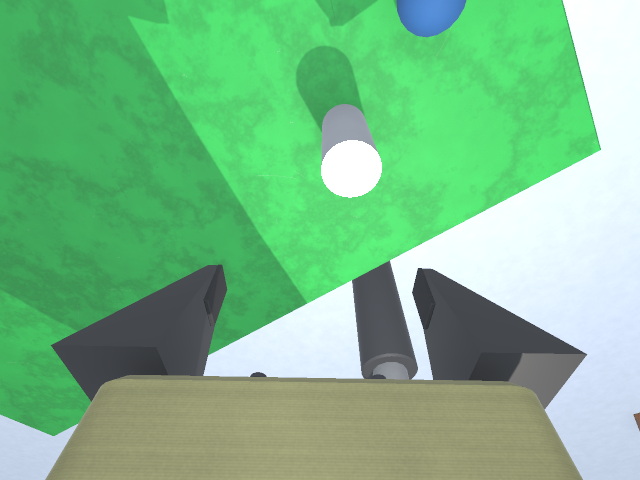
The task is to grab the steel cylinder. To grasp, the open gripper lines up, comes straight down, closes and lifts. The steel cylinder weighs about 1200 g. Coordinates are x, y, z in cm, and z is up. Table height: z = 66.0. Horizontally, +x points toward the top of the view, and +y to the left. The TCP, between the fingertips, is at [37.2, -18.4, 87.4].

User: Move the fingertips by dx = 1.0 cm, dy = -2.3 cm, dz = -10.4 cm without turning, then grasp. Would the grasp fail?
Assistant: Yes

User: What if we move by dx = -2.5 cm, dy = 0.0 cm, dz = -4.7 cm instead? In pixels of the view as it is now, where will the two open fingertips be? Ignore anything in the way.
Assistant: [250, 257] and [391, 260]

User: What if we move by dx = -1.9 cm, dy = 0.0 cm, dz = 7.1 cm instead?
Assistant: [180, 466] and [454, 470]

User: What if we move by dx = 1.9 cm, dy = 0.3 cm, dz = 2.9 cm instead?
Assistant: [189, 290] and [434, 294]

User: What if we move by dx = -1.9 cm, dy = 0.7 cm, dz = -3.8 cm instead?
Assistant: [235, 258] and [383, 261]
